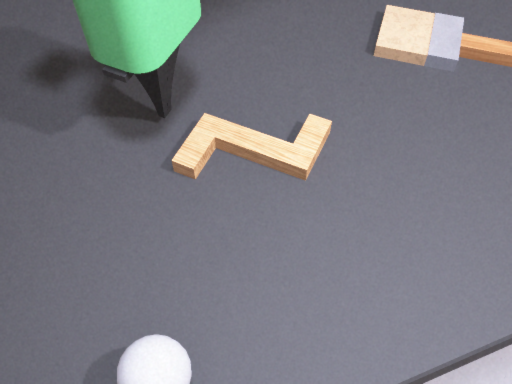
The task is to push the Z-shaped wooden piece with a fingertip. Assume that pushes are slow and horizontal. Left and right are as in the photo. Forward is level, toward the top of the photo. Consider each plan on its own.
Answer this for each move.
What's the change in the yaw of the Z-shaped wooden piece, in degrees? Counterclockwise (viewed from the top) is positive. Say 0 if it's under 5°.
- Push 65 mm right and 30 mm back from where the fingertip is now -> 0
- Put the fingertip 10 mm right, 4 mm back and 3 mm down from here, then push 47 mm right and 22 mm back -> 0
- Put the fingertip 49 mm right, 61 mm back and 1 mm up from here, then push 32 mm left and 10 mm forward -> -8
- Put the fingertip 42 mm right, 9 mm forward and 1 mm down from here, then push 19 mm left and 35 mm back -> 21
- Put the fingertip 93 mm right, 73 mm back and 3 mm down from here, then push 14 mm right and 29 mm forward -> 16
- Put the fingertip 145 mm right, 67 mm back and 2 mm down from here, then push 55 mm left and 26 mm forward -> 0
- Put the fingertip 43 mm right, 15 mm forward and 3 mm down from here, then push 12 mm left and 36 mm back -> 16
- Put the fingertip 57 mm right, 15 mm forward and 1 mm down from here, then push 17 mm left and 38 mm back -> 15
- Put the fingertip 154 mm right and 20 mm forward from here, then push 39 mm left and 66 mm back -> -24
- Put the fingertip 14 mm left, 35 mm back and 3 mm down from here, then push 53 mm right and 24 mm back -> 14
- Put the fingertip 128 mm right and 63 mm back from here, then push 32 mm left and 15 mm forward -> 0
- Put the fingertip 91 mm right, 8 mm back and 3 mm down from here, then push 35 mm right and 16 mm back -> -9
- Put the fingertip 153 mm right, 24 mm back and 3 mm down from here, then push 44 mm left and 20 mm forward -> 14
